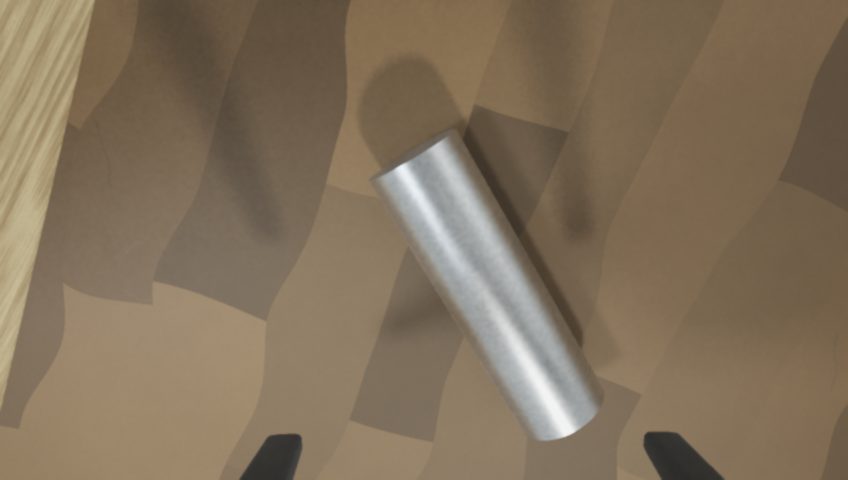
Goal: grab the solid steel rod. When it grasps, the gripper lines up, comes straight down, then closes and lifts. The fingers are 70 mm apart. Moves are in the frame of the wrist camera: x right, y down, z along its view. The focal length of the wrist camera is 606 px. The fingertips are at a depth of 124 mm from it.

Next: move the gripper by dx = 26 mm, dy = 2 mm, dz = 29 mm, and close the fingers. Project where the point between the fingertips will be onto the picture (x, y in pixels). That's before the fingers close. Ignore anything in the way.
(567, 411)

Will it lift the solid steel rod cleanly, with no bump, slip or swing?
No

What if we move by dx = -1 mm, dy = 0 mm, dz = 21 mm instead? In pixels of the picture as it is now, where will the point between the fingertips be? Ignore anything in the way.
(461, 412)

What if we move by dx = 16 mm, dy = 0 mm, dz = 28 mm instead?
(526, 404)
